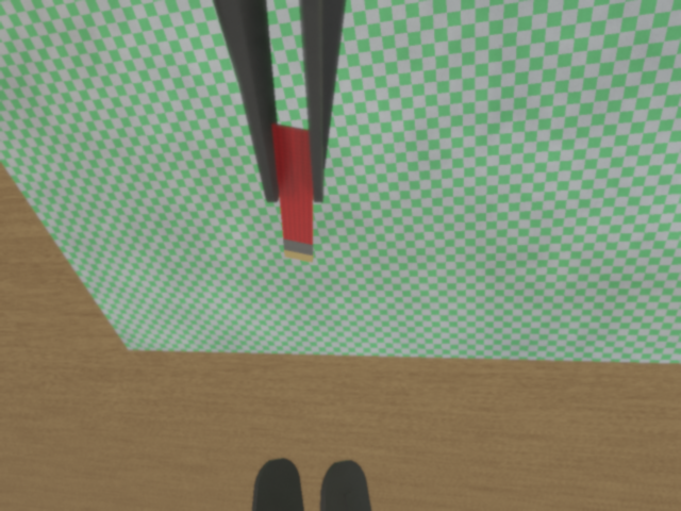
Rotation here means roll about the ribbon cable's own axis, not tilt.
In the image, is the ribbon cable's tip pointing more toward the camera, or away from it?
away
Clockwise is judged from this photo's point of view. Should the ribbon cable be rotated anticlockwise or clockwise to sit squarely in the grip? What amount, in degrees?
anticlockwise, 12 deg
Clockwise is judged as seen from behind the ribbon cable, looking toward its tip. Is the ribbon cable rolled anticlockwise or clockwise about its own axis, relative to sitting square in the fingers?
clockwise
